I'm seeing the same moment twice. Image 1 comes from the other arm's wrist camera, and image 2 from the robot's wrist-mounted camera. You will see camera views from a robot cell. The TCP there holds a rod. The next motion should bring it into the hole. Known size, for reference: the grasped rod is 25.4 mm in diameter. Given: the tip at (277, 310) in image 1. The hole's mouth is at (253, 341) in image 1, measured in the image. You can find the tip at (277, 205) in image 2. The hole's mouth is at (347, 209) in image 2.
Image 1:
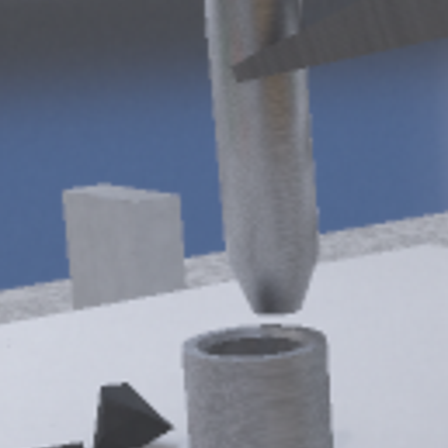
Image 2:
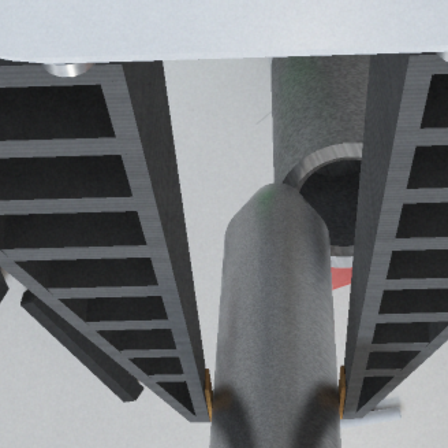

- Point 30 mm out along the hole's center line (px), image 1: (246, 229)
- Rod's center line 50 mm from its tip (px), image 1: (263, 129)
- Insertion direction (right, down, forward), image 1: [0.08, 0.98, 0.18]
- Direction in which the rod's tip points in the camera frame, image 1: [0.09, 0.98, 0.15]
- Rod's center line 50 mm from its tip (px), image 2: (276, 342)
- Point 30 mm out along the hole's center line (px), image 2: (356, 282)
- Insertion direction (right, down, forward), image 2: [-0.01, -0.75, 0.67]
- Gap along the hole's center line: 4.0 mm
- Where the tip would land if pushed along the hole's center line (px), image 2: (276, 196)
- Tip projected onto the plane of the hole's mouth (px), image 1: (278, 324)
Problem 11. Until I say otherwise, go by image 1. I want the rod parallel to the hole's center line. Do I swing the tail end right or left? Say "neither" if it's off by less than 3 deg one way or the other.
neither
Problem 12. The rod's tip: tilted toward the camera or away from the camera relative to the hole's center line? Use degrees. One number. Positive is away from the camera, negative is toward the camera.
-1
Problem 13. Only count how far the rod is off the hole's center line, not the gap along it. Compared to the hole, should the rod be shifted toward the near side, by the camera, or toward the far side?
Toward the near side, 17.5 mm.
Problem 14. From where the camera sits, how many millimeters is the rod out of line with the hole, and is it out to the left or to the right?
6.8 mm, to the right
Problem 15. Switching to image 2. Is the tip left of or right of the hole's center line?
Left
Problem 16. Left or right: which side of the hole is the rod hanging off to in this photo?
left
